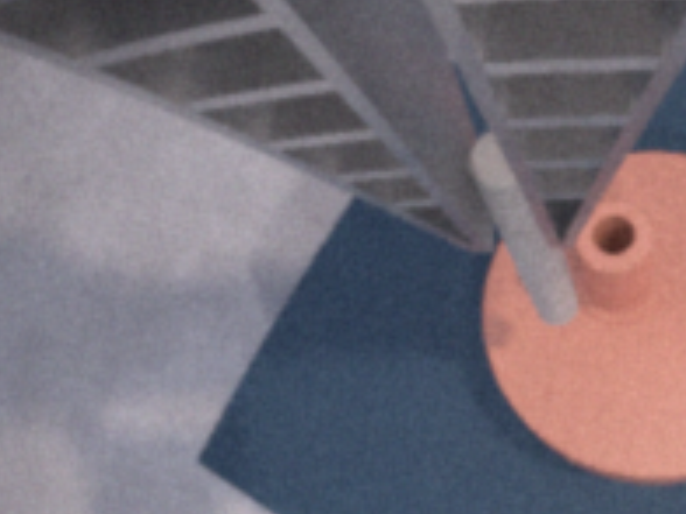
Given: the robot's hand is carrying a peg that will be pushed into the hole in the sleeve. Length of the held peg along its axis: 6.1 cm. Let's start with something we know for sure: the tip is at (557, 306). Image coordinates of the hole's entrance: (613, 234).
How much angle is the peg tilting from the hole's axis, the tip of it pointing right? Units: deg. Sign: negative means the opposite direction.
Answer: 0
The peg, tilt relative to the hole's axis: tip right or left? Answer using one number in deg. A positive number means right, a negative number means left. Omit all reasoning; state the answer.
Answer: 0
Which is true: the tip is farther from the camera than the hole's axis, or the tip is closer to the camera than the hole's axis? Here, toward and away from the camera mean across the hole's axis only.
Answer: Closer
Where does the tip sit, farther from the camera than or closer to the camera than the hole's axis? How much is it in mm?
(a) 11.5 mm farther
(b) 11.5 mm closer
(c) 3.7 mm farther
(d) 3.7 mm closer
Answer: b
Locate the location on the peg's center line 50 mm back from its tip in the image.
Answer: (516, 195)
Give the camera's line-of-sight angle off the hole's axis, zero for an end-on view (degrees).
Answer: 21°
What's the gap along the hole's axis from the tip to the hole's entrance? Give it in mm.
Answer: 1.1 mm
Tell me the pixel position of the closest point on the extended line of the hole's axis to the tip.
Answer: (613, 232)
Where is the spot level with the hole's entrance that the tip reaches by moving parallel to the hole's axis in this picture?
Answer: (558, 308)
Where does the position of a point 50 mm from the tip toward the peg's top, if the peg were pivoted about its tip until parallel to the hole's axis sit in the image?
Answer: (516, 195)
